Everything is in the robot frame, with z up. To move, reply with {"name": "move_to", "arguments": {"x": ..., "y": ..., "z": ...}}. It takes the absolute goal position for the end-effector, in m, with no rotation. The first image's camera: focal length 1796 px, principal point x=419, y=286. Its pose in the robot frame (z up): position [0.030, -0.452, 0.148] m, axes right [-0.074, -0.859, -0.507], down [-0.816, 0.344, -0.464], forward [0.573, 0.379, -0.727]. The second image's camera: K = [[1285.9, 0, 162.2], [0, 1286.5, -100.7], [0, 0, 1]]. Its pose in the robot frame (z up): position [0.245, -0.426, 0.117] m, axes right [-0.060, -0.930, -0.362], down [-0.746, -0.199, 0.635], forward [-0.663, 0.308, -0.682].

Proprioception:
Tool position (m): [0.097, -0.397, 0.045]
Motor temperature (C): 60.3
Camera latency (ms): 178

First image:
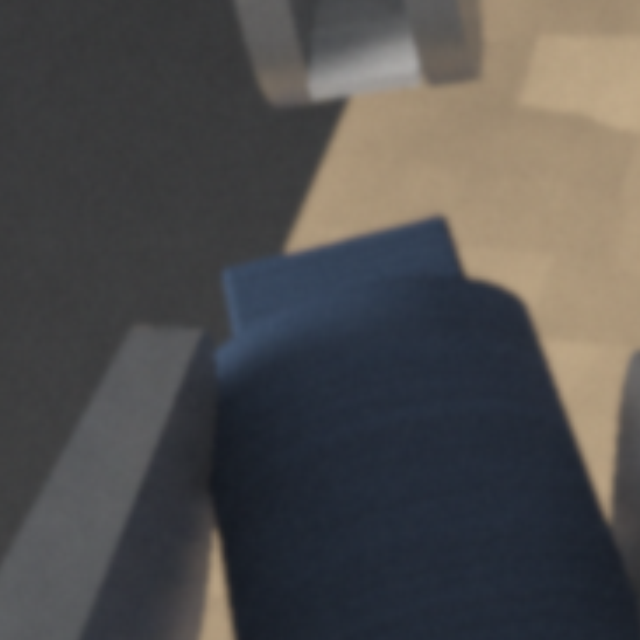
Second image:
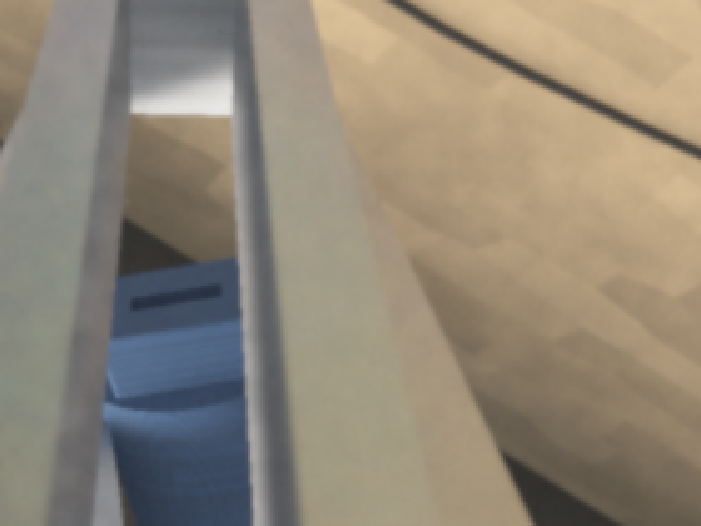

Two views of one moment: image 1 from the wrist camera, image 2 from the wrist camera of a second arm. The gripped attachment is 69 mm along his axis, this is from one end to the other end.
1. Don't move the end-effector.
{"name": "move_to", "arguments": {"x": 0.097, "y": -0.397, "z": 0.045}}

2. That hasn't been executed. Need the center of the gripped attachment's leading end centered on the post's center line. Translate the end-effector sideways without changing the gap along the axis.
{"name": "move_to", "arguments": {"x": 0.097, "y": -0.397, "z": 0.043}}
